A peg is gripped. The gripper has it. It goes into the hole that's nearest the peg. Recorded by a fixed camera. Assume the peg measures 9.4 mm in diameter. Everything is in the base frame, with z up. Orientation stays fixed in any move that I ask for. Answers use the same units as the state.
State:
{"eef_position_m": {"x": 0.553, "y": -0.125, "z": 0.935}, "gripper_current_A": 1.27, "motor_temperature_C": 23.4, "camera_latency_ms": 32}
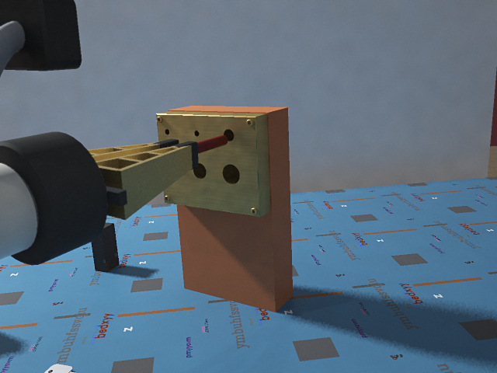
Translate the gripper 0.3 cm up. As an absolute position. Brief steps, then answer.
Now at {"x": 0.553, "y": -0.125, "z": 0.935}
Move by {"x": 0.000, "y": 0.000, "z": 0.003}
x: 0.553 + 0.000 = 0.553
y: -0.125 + 0.000 = -0.125
z: 0.935 + 0.003 = 0.938
So: {"x": 0.553, "y": -0.125, "z": 0.938}
